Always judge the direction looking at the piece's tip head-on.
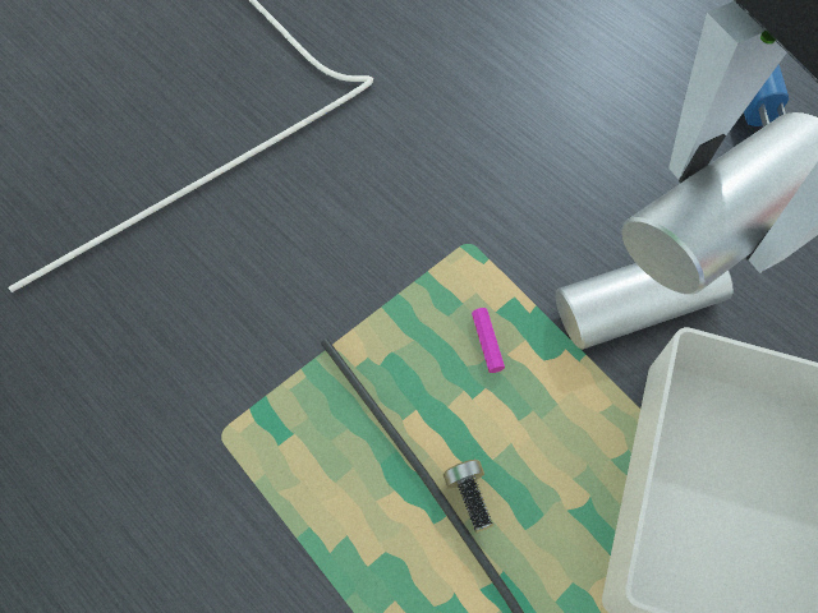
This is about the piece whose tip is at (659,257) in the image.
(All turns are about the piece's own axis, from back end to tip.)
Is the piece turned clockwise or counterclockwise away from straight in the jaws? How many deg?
Counterclockwise, 11.4 deg
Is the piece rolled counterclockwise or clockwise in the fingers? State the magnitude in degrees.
Counterclockwise, 11.4 deg
